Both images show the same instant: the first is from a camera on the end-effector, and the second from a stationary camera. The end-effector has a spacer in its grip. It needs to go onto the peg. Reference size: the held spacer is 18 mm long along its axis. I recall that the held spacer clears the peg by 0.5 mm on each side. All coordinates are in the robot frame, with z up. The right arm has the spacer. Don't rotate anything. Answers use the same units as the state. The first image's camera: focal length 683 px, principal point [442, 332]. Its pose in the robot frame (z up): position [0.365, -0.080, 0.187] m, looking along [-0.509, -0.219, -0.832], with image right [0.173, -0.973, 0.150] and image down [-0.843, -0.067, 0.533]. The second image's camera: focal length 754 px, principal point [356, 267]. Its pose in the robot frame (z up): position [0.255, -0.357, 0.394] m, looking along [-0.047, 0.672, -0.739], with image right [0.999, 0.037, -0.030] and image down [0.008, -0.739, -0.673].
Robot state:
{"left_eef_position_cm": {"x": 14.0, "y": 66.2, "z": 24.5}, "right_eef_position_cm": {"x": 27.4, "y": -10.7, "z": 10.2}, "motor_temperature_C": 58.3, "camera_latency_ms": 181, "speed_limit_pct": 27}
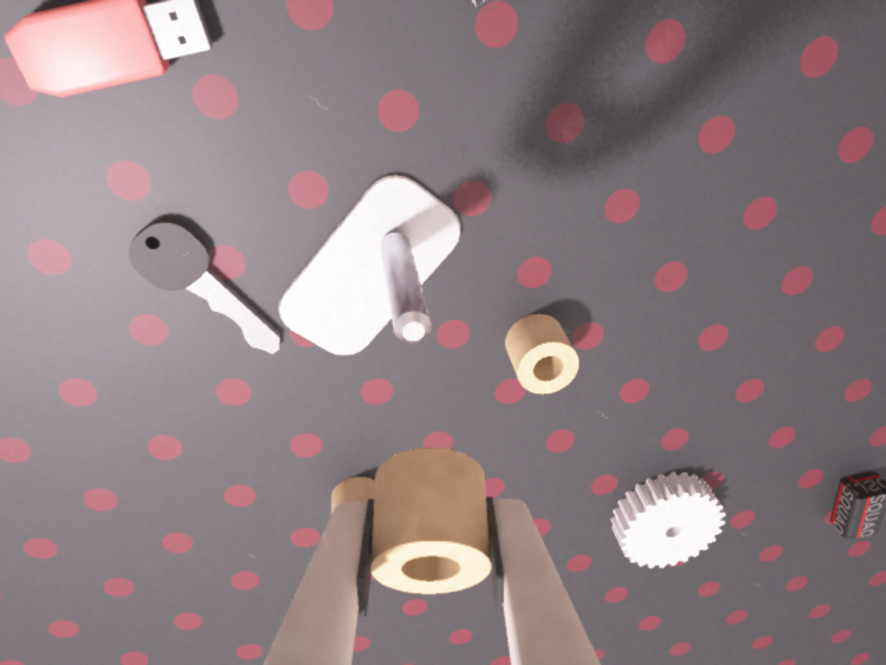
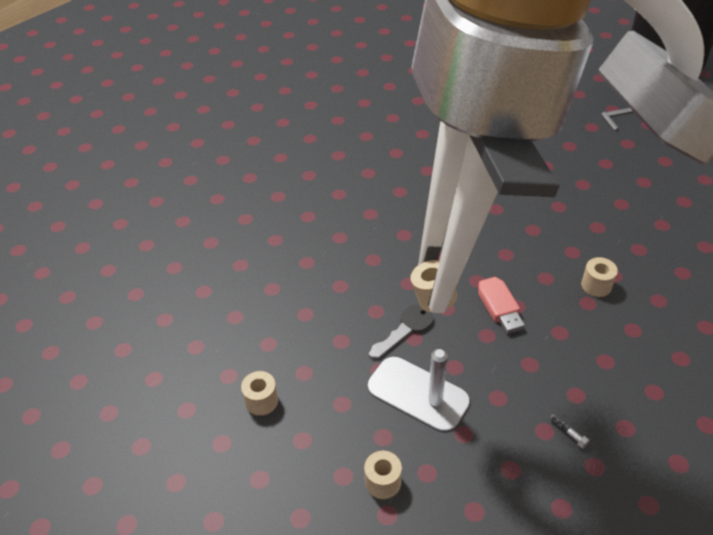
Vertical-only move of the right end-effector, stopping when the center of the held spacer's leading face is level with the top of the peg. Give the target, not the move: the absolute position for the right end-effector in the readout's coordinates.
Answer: {"x": 27.4, "y": -10.7, "z": 5.7}
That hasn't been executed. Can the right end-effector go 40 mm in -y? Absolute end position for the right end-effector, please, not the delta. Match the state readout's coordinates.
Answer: {"x": 27.4, "y": -14.7, "z": 10.2}
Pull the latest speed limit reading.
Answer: 27%
